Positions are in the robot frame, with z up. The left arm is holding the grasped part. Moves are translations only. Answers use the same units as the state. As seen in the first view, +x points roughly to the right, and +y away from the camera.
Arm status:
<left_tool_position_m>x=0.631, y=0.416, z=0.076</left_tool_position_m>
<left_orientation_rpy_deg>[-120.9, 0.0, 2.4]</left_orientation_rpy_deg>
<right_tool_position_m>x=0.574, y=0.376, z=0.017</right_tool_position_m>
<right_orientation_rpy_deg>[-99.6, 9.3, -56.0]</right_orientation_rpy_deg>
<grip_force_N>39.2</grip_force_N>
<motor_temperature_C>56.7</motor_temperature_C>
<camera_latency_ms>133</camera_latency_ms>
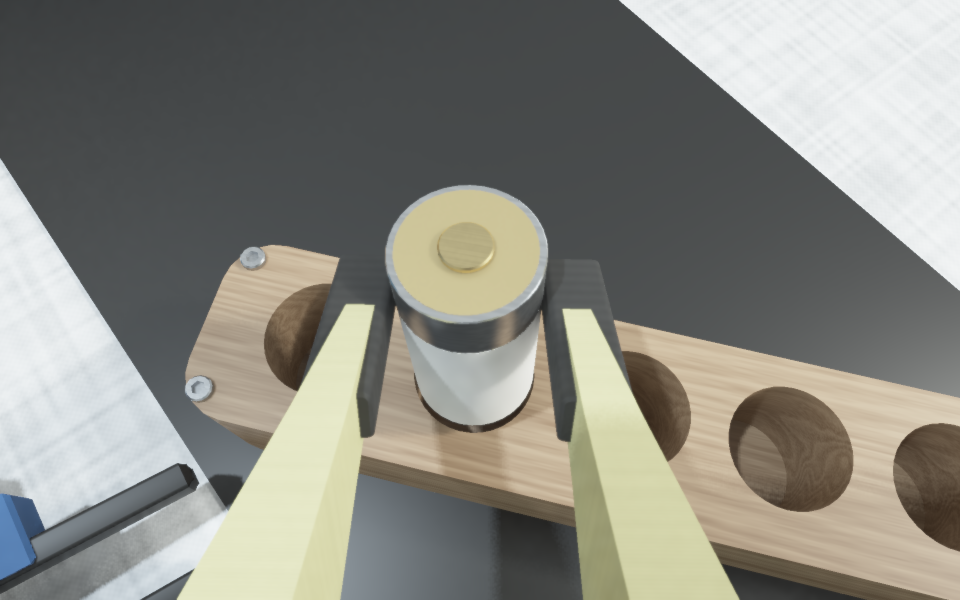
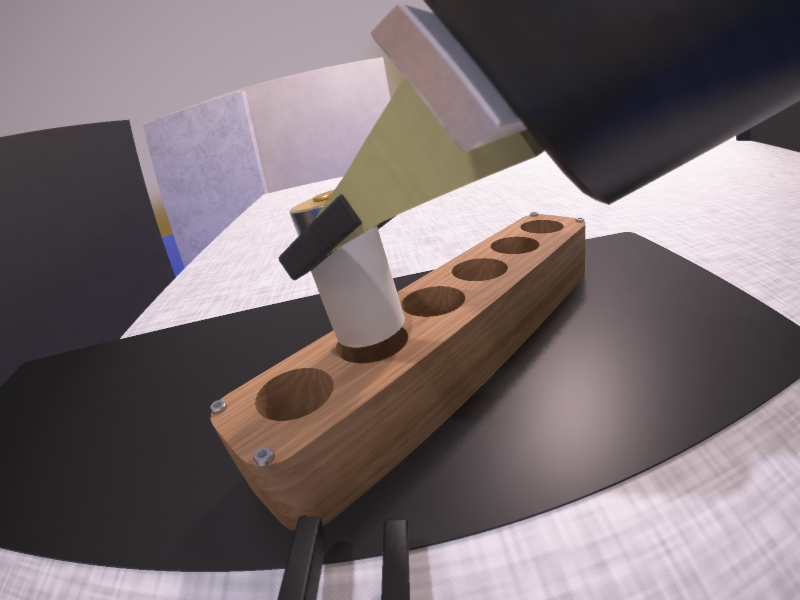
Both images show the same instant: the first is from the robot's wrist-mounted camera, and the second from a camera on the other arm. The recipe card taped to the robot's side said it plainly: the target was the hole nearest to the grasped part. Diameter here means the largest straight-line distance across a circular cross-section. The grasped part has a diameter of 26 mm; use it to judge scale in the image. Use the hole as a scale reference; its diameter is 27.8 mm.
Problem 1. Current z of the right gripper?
0.017

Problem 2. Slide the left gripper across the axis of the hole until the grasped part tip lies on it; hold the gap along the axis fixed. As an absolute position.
x=0.631, y=0.417, z=0.076

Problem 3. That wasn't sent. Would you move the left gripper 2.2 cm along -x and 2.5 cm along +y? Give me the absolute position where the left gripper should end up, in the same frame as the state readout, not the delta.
x=0.609, y=0.441, z=0.076
